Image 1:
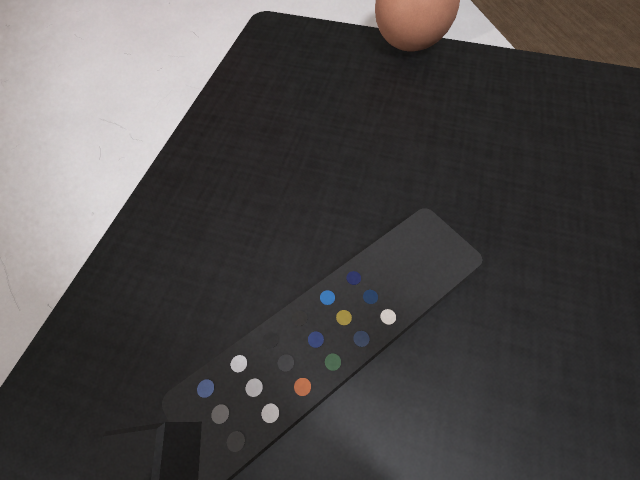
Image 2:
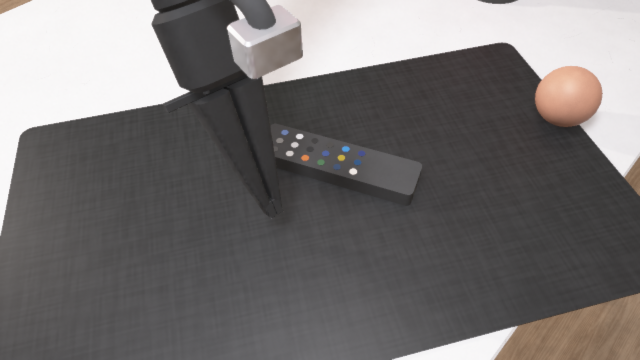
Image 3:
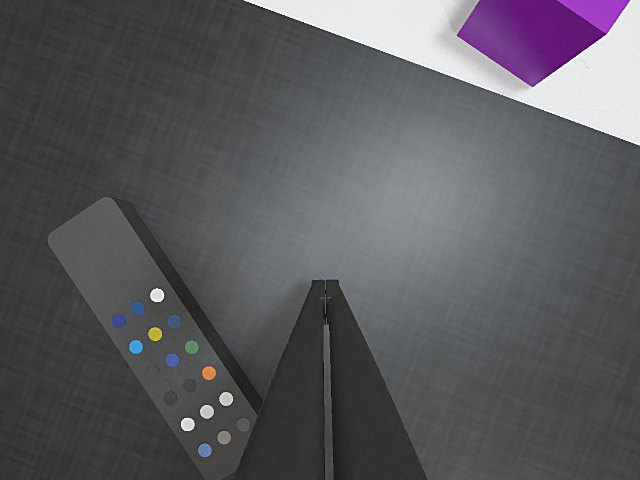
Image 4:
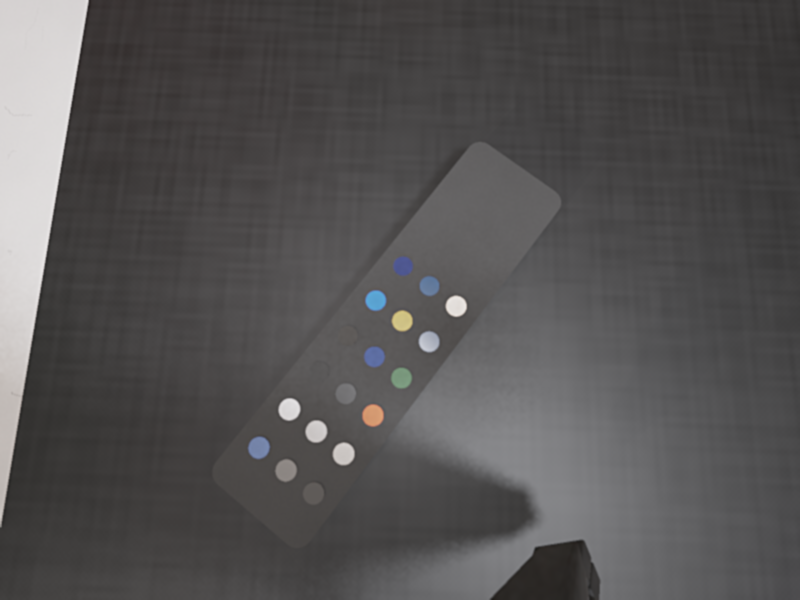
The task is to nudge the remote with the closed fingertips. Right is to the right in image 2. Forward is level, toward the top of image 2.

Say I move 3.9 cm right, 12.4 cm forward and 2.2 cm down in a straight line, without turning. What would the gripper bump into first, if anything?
The remote
